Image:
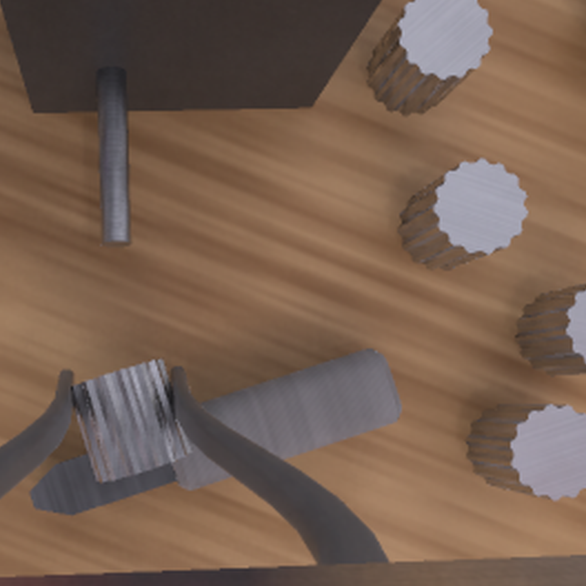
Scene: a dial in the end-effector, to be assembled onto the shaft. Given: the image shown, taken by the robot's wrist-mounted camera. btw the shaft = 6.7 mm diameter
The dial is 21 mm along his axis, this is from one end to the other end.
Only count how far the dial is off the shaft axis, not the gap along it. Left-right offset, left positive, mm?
1.2 mm
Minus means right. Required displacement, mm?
-1.2 mm
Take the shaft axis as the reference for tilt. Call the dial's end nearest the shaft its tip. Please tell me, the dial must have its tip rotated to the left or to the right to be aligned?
To the right.
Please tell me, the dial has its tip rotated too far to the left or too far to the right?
Too far to the left.
